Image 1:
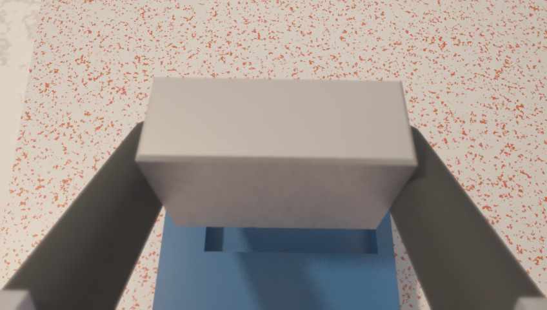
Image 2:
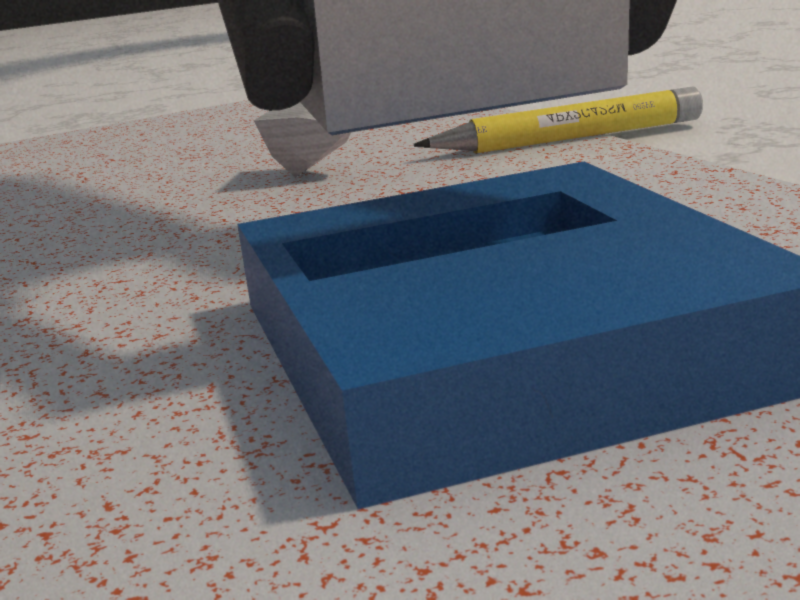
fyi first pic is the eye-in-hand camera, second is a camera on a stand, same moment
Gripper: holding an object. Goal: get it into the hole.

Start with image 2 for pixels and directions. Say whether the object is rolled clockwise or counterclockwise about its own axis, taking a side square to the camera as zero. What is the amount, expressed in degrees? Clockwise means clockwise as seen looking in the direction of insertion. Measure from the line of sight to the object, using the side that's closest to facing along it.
counterclockwise, 20°
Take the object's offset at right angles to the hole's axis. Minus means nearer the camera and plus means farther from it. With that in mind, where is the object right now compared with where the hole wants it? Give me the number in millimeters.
+1.6 mm
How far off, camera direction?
1.6 mm too far from the camera.
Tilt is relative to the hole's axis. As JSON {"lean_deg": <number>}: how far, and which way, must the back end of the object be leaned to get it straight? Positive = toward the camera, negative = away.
{"lean_deg": -5}
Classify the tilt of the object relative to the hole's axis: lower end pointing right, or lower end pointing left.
left
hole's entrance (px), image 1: [291, 216]
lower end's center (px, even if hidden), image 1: [276, 193]
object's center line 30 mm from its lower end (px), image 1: [277, 139]
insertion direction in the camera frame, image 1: [-0.01, 0.42, 0.91]
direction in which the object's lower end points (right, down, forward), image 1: [-0.01, 0.50, 0.86]
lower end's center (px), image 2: [461, 98]
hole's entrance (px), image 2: [446, 232]
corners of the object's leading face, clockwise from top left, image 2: [305, 106], [572, 65], [620, 89], [332, 135]
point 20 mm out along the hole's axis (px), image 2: [436, 128]
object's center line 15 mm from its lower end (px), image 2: [457, 15]
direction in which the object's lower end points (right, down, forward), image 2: [0.07, 0.90, 0.44]
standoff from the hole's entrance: 24.8 mm
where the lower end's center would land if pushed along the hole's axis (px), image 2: [471, 227]
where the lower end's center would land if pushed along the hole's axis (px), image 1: [276, 216]
